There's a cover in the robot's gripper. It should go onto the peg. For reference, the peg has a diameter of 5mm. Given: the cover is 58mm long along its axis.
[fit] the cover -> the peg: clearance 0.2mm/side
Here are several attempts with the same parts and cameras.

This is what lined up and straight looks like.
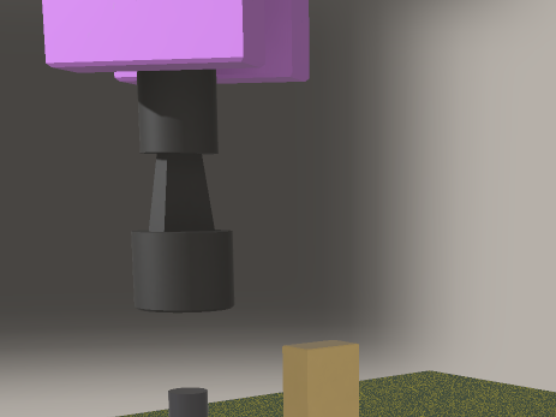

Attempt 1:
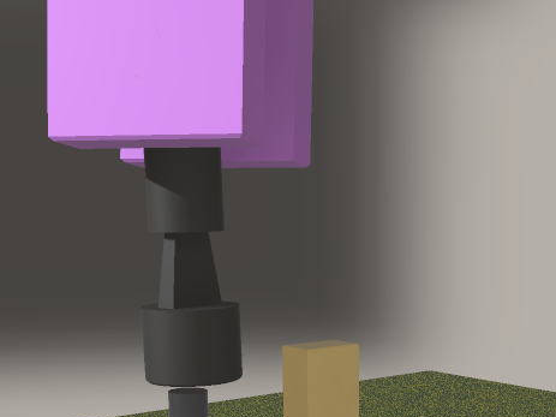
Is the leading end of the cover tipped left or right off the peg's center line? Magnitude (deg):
Right, 1°

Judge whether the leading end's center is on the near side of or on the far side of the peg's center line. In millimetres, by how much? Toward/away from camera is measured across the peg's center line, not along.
Far side, 2 mm

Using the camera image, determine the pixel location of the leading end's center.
(194, 378)

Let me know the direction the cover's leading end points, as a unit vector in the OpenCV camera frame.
[0.02, 0.98, 0.22]

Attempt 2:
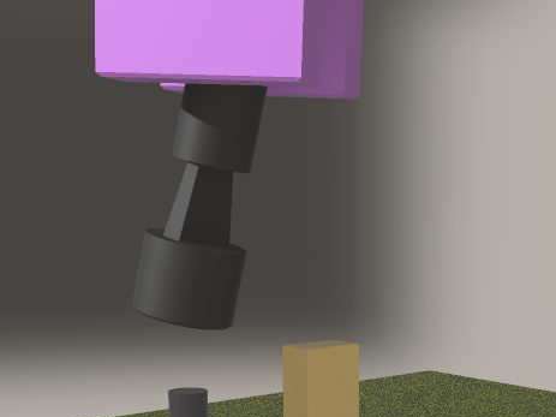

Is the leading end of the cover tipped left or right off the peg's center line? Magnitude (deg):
Left, 12°

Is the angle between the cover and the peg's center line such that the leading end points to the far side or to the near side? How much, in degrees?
Far side, 5°

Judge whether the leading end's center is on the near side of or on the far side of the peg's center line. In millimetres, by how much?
Near side, 2 mm

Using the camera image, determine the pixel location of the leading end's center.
(182, 316)

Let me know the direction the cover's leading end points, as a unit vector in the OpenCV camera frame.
[-0.23, 0.94, 0.26]

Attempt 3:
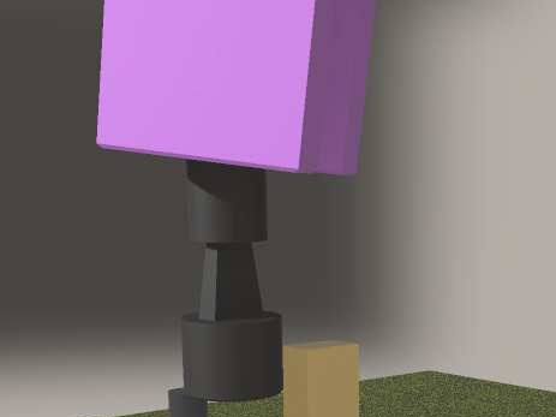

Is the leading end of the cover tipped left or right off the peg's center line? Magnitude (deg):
Right, 1°

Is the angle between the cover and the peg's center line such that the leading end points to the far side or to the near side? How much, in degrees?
Far side, 2°

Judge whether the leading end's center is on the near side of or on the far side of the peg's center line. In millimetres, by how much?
Near side, 3 mm

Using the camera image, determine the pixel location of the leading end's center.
(234, 391)

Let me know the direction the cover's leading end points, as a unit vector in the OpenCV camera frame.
[0.00, 0.97, 0.25]

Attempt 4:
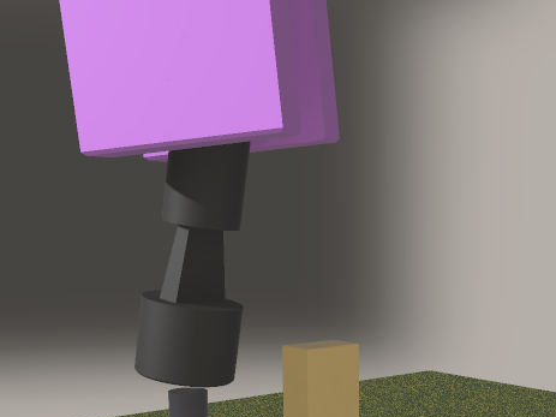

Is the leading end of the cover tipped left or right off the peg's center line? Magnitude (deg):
Left, 8°

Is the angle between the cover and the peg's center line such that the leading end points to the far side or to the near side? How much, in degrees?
Far side, 4°

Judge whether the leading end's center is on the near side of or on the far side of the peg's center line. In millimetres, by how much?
Near side, 2 mm

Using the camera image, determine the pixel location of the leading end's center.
(184, 374)

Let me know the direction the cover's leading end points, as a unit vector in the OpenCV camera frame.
[-0.15, 0.96, 0.25]

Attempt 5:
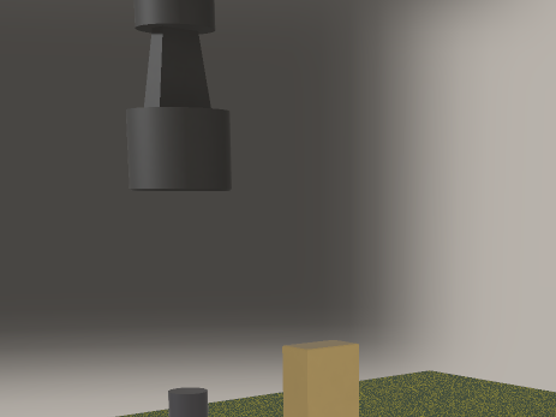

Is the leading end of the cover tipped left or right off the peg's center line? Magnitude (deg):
0°

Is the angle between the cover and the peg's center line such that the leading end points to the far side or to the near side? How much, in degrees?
0°

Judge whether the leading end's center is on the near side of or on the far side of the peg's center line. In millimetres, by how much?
0 mm

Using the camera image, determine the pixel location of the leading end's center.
(181, 191)

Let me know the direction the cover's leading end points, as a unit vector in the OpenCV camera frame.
[0.00, 0.98, 0.22]

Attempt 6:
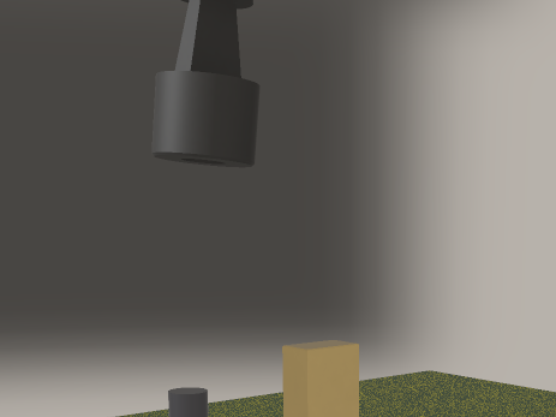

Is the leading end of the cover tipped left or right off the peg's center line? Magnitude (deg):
Left, 5°

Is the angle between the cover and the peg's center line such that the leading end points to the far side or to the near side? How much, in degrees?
Near side, 3°

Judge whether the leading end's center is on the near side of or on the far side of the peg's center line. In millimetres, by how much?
Near side, 1 mm

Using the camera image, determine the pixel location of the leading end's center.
(203, 161)

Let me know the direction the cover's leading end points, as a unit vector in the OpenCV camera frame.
[-0.09, 0.98, 0.15]

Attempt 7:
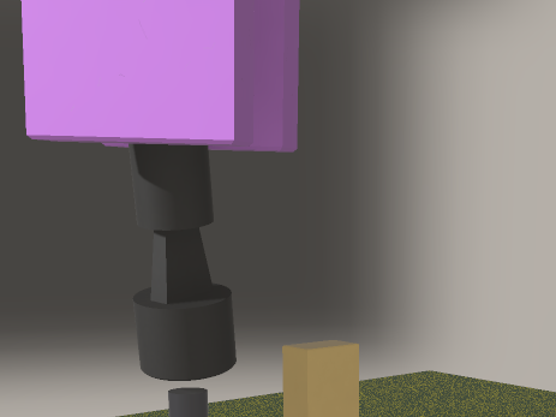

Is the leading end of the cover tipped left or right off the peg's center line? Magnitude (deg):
Right, 3°

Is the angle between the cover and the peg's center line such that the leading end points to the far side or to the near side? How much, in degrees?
Far side, 10°

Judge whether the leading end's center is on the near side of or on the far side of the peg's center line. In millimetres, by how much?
Far side, 4 mm

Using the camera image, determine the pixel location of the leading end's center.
(188, 365)

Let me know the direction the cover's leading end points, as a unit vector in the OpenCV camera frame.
[0.02, 0.92, 0.40]
